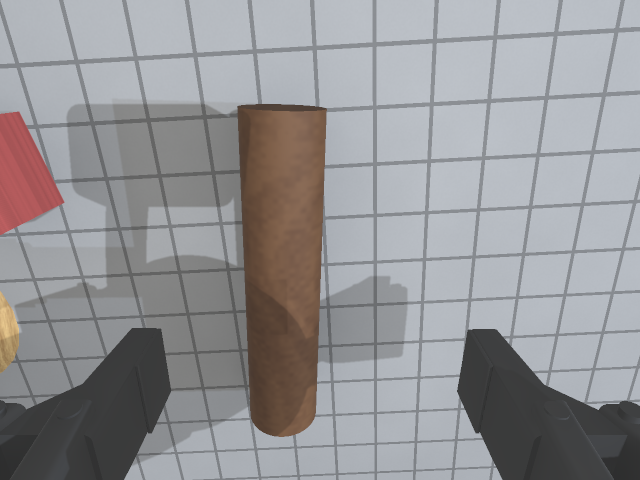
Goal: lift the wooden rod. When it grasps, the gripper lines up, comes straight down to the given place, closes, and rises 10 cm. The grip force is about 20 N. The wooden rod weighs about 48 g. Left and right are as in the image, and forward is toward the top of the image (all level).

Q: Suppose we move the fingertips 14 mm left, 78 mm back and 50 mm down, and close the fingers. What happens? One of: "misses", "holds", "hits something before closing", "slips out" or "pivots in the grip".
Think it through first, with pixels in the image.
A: Open fingertips: [196, 427] and [374, 427]
Their height above the table: 8 mm
Way in: clear.
Between the pads: nothing. They close 6 mm to the side of it.
Answer: misses

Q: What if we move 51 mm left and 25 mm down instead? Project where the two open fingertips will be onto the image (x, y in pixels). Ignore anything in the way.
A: [39, 313] and [287, 314]

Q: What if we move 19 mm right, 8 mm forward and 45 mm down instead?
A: [256, 265] and [476, 266]

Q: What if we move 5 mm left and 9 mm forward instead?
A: [142, 334] and [446, 335]

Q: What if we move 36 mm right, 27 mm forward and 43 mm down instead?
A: [300, 219] and [532, 221]
